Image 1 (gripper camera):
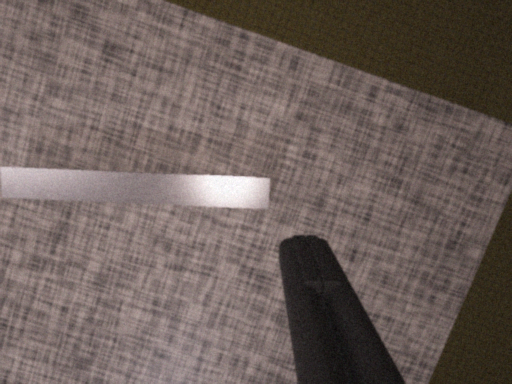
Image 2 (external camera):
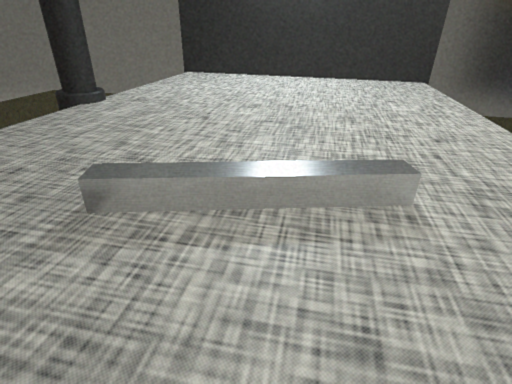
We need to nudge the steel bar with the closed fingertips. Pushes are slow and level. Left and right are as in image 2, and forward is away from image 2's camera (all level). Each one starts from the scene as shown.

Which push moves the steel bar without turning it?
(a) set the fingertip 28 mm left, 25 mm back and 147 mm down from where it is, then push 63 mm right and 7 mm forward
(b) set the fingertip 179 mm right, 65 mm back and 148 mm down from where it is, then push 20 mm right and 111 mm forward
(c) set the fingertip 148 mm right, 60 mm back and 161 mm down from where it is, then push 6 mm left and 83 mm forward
(a)

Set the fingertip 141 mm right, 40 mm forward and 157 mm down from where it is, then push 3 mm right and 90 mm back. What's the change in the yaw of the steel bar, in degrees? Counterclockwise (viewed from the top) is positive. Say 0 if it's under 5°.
23

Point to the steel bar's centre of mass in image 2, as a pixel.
(254, 184)

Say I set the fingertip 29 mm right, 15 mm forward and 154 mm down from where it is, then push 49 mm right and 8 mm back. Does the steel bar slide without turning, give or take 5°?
Yes.

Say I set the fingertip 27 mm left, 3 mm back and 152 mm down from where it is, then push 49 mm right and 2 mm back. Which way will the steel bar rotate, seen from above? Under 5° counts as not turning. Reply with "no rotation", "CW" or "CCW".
no rotation

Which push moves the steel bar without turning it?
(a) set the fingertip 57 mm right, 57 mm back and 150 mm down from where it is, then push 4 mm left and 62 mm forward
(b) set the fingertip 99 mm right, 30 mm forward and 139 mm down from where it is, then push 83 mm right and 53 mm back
(b)

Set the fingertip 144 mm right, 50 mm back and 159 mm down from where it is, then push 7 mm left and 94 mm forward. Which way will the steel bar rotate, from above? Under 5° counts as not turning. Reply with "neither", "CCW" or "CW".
CW

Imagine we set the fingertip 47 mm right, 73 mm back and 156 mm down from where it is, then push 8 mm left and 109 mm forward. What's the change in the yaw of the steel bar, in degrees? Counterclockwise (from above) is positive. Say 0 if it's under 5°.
-26

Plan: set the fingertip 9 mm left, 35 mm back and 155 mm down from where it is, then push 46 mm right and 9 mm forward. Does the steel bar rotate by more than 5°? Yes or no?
No

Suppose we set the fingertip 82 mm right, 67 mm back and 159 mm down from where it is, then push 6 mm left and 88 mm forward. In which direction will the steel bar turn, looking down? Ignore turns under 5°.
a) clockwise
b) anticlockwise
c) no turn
a

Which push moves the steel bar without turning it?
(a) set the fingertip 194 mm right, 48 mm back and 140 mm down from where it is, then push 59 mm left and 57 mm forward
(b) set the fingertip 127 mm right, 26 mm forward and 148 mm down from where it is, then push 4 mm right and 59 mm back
(a)
